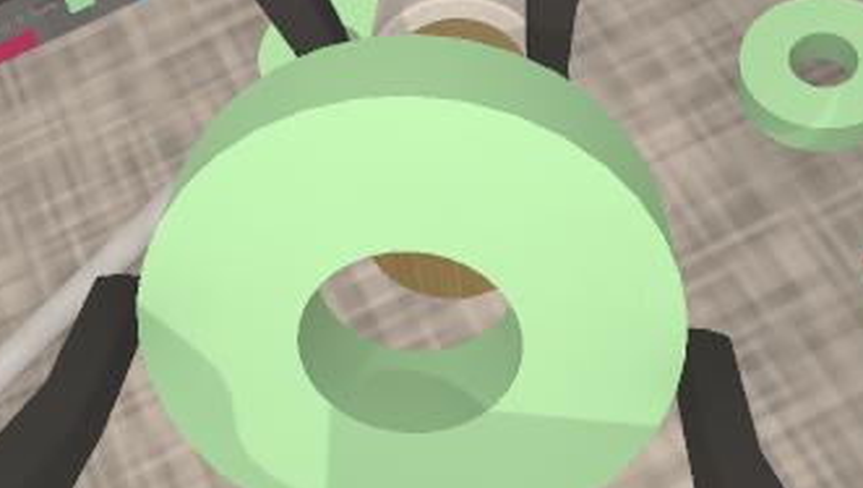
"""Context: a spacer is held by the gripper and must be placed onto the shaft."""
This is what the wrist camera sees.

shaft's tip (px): x=450, y=224
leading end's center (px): x=416, y=269
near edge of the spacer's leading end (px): x=432, y=34
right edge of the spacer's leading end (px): x=665, y=287
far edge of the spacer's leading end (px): x=404, y=456
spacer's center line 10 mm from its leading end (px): x=411, y=324
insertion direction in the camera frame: [0.05, -0.56, 0.83]
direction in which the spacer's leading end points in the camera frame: [0.05, -0.56, 0.83]
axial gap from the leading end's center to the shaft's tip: 9.8 mm
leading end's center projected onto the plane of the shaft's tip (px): x=421, y=221

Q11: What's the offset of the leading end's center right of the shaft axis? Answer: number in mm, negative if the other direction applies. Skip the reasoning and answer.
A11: -3.3

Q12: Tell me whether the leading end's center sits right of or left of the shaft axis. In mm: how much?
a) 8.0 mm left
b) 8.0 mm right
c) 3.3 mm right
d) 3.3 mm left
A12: d

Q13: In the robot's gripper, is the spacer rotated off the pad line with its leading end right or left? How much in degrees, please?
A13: 0°
